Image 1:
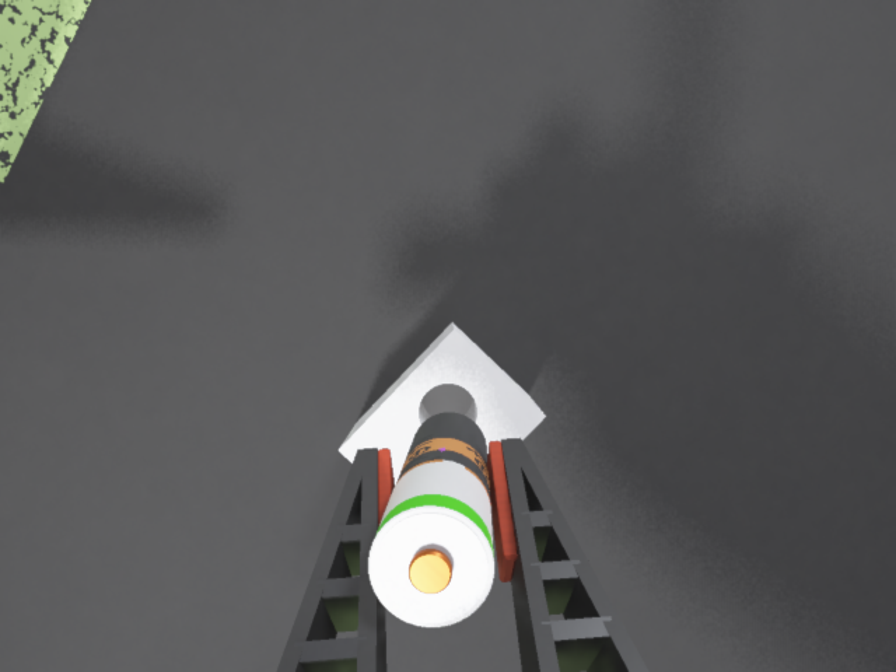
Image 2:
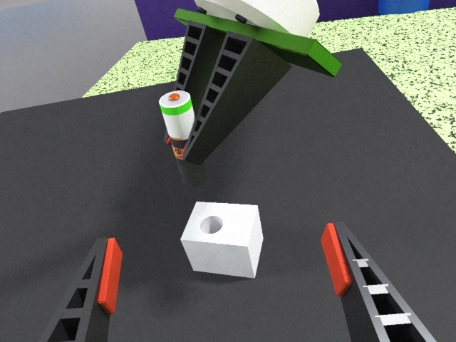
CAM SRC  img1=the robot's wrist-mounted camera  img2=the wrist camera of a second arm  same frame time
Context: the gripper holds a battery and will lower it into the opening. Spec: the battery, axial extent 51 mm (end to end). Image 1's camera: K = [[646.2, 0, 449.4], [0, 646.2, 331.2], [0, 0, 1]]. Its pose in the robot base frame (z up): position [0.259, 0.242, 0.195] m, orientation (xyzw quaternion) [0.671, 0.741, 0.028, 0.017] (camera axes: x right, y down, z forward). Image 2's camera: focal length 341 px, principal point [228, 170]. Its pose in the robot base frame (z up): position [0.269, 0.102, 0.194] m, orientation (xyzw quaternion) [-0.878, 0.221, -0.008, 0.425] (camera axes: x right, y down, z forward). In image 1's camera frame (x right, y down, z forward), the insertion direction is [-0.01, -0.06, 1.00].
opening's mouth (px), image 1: [447, 412]
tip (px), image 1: [449, 448]
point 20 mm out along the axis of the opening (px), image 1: [448, 429]
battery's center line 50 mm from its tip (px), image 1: [430, 568]
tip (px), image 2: [195, 177]
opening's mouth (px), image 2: [211, 224]
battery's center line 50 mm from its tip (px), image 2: [174, 98]
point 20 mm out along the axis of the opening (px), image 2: [204, 202]
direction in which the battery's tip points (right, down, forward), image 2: [0.12, 0.73, 0.67]
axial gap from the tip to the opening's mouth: 40 mm
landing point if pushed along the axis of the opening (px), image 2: [210, 225]
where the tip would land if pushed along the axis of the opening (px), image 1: [447, 409]
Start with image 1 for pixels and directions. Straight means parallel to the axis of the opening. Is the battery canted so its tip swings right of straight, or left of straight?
Right
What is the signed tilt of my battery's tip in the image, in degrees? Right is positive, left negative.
3°
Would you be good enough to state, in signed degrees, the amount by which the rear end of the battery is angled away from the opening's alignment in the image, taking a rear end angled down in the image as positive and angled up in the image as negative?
+2°
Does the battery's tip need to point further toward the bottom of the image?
Yes
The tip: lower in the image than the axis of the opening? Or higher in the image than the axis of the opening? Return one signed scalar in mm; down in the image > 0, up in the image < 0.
-1
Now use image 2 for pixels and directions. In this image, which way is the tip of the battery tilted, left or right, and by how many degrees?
Left, 2 degrees
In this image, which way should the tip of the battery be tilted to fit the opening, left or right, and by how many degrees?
Right, 2 degrees
